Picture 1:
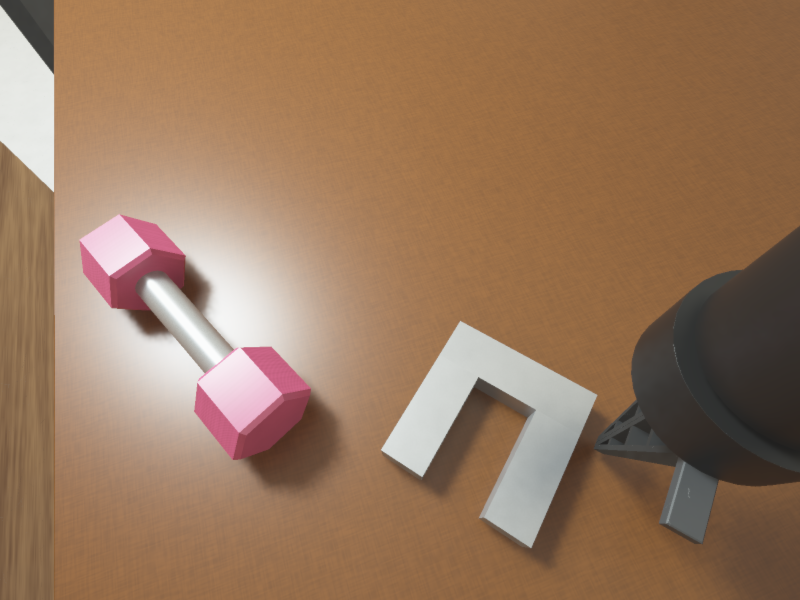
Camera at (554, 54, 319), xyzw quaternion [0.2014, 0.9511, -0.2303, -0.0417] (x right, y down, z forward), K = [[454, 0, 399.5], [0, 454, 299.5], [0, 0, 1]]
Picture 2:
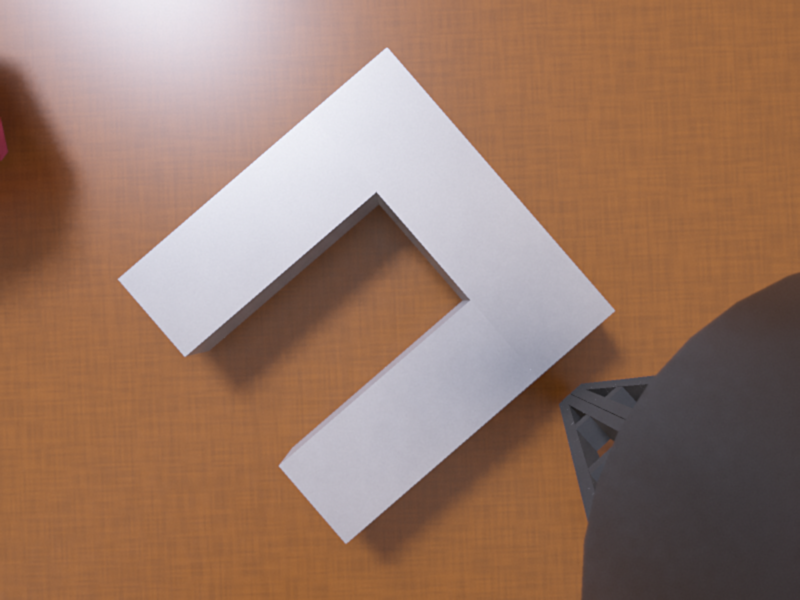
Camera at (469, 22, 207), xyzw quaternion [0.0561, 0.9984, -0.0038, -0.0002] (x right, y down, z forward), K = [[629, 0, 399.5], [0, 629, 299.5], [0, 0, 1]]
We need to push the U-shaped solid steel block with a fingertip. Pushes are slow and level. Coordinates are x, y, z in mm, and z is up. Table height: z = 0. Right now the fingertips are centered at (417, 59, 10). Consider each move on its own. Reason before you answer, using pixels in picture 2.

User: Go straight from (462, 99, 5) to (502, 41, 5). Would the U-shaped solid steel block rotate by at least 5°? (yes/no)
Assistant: Center of mass: (383, 282)
Path: (446, 539) to (304, 374)
Looking along the push, its line passes 38 mm left of the center of mass.
Pushing on the left turns it clockwise.
Answer: yes

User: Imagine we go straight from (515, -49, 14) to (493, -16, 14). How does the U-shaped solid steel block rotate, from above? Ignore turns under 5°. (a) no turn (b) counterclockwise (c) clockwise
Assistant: Center of mass: (383, 282)
Path: (225, 92) to (308, 188)
Looking along the push, its line passes 1 mm left of the center of mass.
That leaves almost no lever to turn it.
Answer: a

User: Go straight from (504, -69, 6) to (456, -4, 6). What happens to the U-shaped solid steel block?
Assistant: Center of mass: (383, 282)
Path: (259, 33) to (430, 217)
Looking along the push, its line passes 25 mm left of the center of mass.
Pushing on the left turns it clockwise.
Answer: It slides, and turns clockwise by about 15° (seen from above).

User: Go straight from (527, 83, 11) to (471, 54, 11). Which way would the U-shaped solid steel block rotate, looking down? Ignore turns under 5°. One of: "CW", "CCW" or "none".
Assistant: Center of mass: (383, 282)
Path: (235, 520) to (406, 406)
Looking along the push, its line passes 36 mm right of the center of mass.
Pushing on the right turns it counterclockwise.
Answer: CCW

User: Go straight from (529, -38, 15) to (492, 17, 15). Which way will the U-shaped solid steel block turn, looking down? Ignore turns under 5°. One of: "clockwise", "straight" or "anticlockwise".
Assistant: Center of mass: (383, 282)
Path: (183, 131) to (323, 294)
Looking along the push, its line passes 16 mm right of the center of mass.
Pushing on the right turns it counterclockwise.
Answer: anticlockwise
